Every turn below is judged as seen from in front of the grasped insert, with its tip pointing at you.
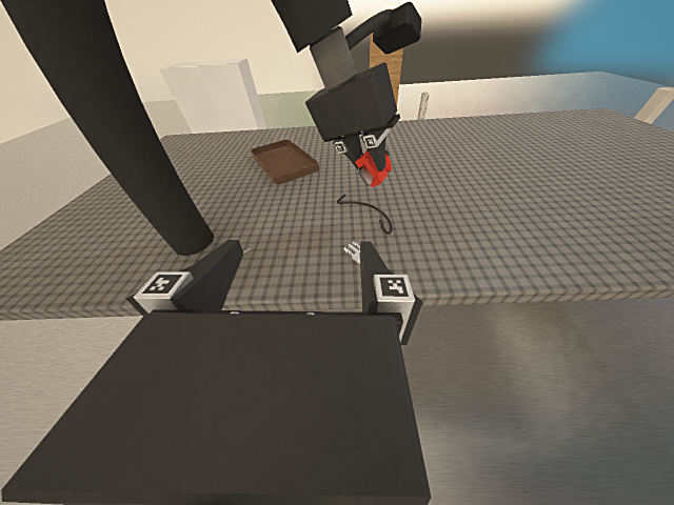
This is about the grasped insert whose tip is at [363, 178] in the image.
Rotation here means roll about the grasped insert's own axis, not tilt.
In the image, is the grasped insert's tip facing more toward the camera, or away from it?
Toward

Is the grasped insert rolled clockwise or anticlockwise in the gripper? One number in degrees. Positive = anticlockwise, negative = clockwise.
19
